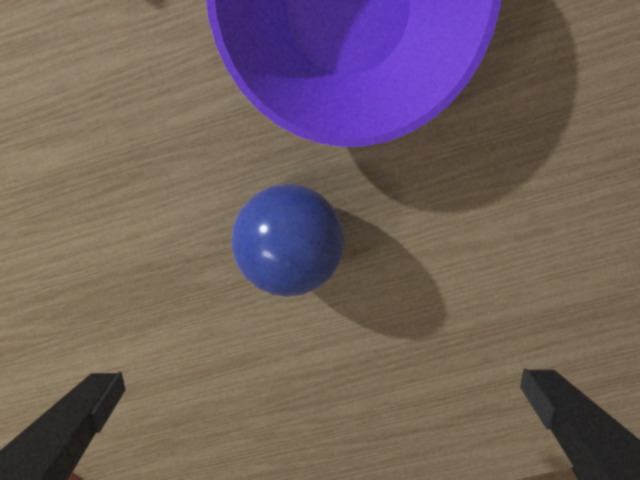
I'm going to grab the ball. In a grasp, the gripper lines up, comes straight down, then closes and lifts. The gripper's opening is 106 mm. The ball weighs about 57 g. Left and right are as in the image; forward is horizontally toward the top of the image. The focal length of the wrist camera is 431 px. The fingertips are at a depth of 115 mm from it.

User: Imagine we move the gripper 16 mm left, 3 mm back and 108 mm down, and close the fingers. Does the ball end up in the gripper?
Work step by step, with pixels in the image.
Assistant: Open fingertips: (183, 242) and (395, 240)
Their height above the table: 31 mm
Way in: clear.
The fingers overlap it by 26 mm from their tips.
Width at the pads: 56 mm
Once gripped, the pads press on it about 10° from head-on.
Weight: about 57 g
Center of mass: (288, 240), 1 mm horizontally from the middle of where it's gripped
The pads can hold that.
Answer: Yes
